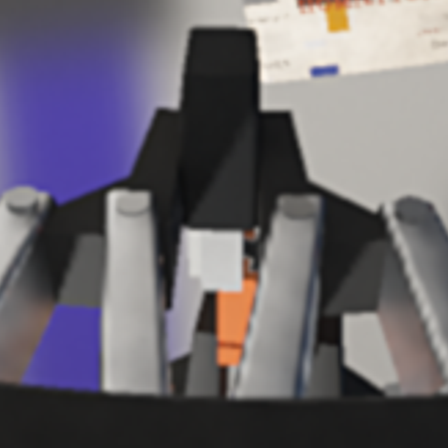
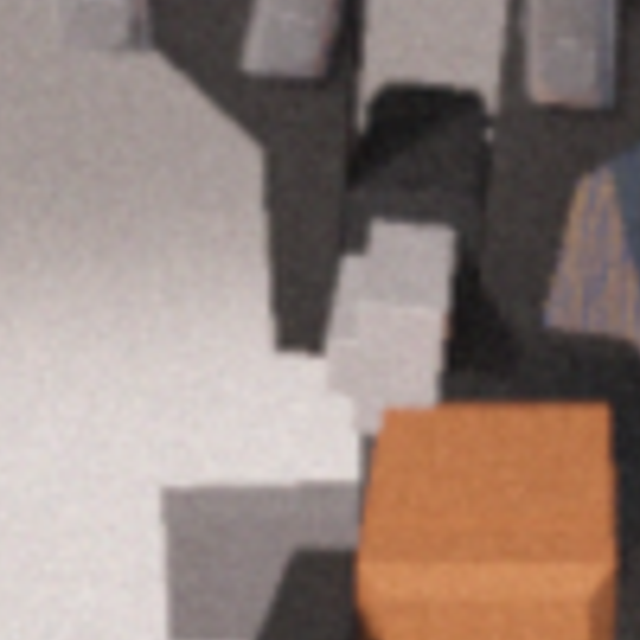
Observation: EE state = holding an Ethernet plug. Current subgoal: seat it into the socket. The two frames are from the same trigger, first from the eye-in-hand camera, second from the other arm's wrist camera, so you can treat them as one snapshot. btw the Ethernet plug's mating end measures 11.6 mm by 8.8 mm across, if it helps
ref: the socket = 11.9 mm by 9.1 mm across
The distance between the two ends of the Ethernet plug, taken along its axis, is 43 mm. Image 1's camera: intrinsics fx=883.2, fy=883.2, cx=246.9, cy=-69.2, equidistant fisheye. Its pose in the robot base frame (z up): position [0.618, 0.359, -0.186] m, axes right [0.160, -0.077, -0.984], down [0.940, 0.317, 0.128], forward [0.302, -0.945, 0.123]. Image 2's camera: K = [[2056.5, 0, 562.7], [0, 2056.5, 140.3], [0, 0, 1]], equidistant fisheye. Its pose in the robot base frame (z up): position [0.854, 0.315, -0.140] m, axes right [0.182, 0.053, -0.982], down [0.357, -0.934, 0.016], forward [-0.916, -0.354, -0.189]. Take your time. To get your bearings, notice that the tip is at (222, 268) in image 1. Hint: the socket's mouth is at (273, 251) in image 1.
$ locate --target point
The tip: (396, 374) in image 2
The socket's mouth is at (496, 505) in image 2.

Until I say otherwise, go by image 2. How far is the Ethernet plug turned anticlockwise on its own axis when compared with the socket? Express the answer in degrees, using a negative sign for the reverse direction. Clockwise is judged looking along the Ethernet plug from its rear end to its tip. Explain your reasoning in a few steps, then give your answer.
Across its tip, its midline runs from (340, 368) to (453, 379)
Matched to the socket, that would run from (340, 373) to (453, 374)
So it's rolled about 7° anticlockwise
Final answer: 7

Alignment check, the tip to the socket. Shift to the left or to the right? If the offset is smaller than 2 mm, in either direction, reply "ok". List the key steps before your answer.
Tip at (396, 374), socket at (496, 505)
Gap along the axis ≈ 3.1 mm
Pushed straight in, it lands at (393, 392)
Its miss has a component of 114.1 px to the left
Scale that way ≈ 13.03 px/mm
Offset = 114.1 / 13.03 = 8.8 mm
Final answer: right

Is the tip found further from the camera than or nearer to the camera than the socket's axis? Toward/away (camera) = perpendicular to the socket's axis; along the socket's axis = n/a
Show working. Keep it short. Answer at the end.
Image 2: tip at (396, 374), socket at (496, 505)
Image 1: tip at (222, 268), socket at (273, 251)
Let g be the gap along the axis, d the offset away from image 2's camera, and s the offset to the right in image 2
s ≈ -8.8 mm
In image 2 it looks 9.6 mm out along the axis: 0.51 g - 0.86 d - 0.05 s = 9.6
In image 1 it looks -3.5 mm out along the axis: 0.77 g + 0.63 d + 0.03 s = -3.5
Solving: g = 3.0 mm, d = -8.8 mm
Final answer: nearer

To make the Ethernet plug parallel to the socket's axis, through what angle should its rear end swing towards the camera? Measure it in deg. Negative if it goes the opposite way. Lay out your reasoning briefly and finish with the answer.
Tip at (396, 374)
30 mm back along its center line: (418, 211)
If it were straight, that would be at (421, 222)
The difference has a component of 10.3 px nearer to the camera
At about 10.17 px/mm, that's 10.3 / 10.17 = 1.0 mm
Its rear end leans asin(1.0 / 30) = 2° that way, so its tip points further from the camera
Final answer: -2

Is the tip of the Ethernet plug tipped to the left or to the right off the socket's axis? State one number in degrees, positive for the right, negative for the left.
1

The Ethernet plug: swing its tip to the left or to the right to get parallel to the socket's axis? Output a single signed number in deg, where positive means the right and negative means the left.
-1

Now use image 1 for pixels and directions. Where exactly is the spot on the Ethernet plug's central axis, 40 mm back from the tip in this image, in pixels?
(221, 67)

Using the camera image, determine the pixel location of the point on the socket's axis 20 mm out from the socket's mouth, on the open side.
(277, 160)

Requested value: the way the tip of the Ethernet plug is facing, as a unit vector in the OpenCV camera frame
[-0.01, 0.94, 0.35]

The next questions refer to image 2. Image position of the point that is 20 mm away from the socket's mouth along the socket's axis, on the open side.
(503, 386)

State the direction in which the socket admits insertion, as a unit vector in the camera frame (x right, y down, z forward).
[0.00, 0.35, -0.94]

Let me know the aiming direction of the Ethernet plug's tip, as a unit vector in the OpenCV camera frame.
[0.01, 0.39, -0.92]

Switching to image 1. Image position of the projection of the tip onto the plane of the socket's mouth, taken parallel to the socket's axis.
(222, 281)

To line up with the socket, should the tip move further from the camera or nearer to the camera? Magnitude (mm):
further, 9.0 mm

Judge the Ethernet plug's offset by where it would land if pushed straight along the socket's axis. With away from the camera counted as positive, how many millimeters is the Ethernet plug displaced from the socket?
-9.0 mm

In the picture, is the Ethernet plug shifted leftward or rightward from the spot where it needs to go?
It's shifted leftward.

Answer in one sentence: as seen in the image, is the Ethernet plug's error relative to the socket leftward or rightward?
Its error is leftward.
